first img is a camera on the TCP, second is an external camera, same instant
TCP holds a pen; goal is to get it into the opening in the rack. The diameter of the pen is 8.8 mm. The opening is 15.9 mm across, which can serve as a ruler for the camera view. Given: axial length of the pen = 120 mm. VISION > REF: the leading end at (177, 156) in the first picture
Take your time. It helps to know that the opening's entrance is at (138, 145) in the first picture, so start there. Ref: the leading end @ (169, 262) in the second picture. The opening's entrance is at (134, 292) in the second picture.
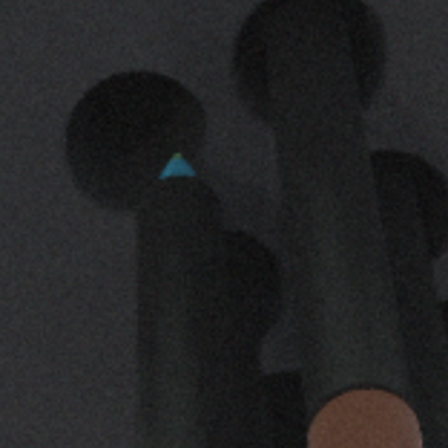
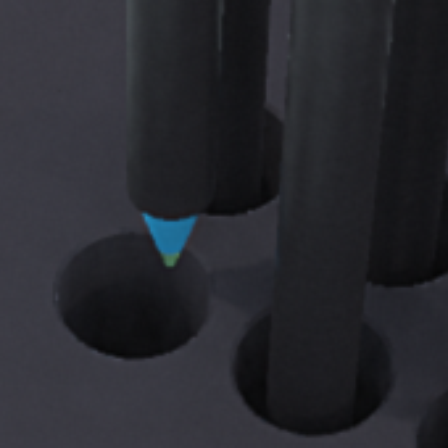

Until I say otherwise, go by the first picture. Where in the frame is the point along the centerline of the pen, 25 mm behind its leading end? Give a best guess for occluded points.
(181, 270)
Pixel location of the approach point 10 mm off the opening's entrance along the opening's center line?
(138, 187)
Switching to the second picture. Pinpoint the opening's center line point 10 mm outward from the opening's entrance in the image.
(134, 235)
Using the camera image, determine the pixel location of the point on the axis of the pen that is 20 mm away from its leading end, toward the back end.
(171, 144)
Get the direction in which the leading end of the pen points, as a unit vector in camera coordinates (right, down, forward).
[0.06, 0.56, 0.83]
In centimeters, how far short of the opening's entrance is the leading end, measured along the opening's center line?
0.21 cm
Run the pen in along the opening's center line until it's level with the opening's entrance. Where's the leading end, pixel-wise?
(169, 274)
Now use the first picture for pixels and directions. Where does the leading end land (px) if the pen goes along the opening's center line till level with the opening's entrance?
(177, 148)
